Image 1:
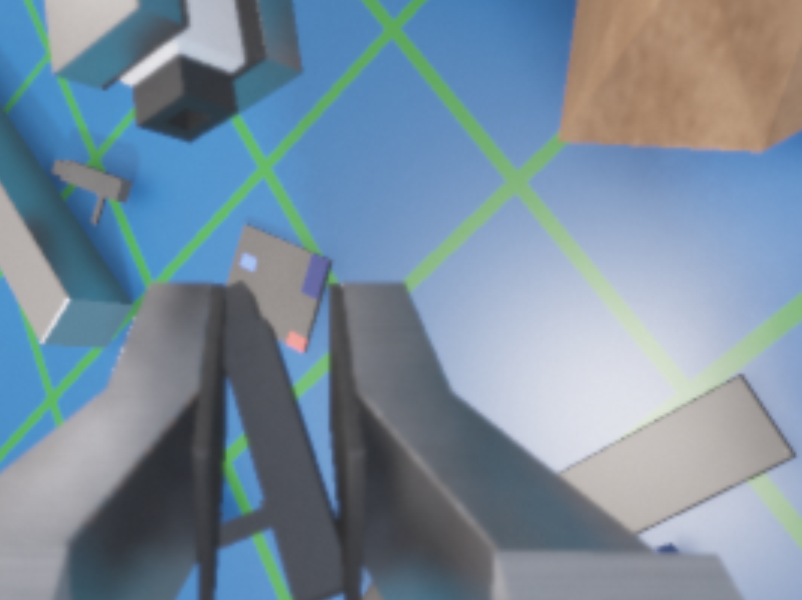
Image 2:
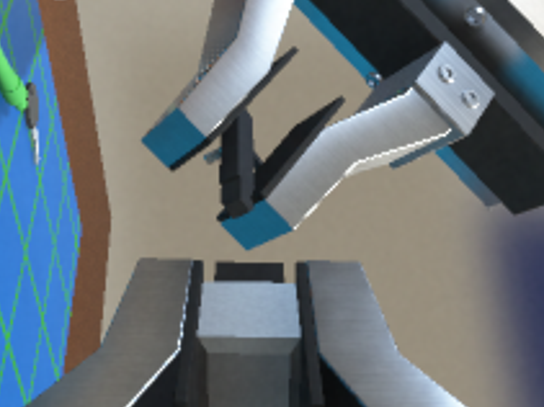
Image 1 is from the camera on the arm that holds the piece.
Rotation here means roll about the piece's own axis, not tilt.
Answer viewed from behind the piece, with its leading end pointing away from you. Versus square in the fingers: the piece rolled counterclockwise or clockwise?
Counterclockwise
